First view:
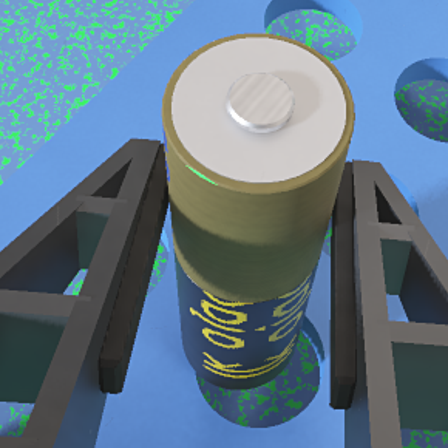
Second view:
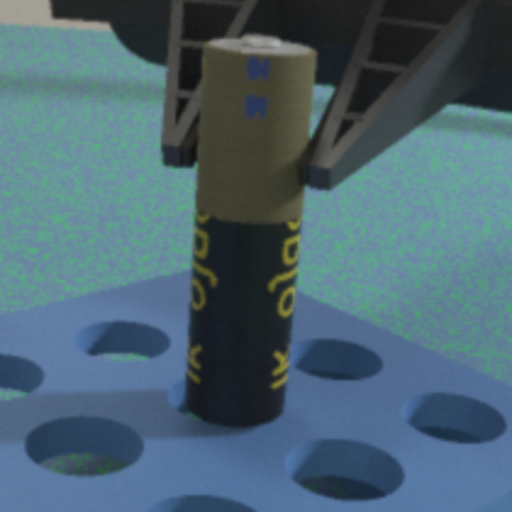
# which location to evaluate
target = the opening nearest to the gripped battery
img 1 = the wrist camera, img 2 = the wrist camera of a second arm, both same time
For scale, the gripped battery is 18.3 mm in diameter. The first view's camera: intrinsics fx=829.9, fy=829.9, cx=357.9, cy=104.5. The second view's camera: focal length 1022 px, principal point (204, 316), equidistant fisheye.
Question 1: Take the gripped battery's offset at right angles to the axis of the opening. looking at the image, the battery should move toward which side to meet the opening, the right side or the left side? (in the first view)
the right side

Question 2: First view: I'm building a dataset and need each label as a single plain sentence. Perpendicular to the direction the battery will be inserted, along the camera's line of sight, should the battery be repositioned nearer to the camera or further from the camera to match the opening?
It should be repositioned nearer to the camera.

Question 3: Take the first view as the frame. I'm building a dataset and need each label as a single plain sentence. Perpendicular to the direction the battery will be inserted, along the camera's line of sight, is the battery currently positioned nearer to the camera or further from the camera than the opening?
It is positioned further from the camera.
